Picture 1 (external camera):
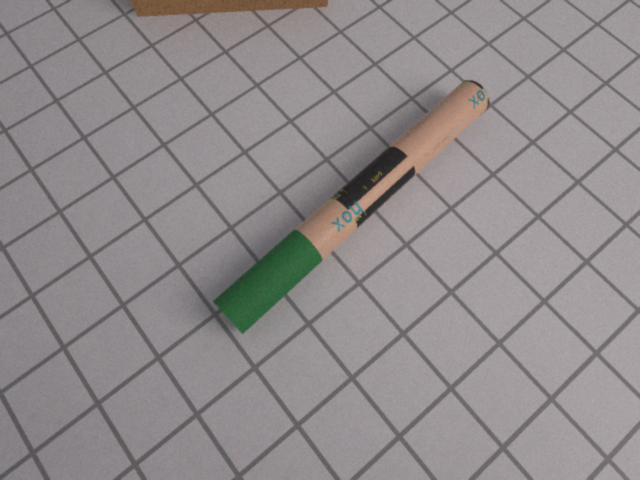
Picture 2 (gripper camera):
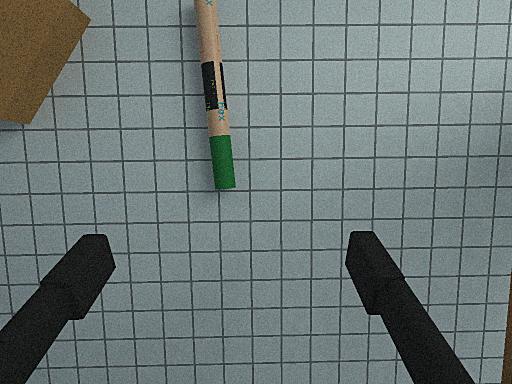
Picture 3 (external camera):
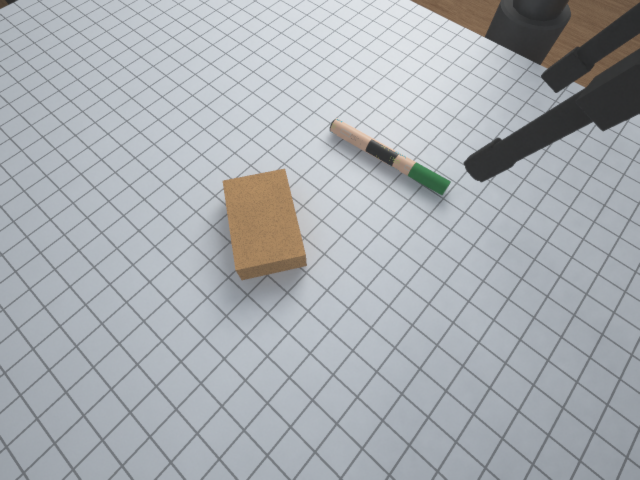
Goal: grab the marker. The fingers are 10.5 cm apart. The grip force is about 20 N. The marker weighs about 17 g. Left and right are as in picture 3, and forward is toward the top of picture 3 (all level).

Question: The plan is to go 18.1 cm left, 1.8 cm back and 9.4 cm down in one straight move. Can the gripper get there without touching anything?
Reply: No.
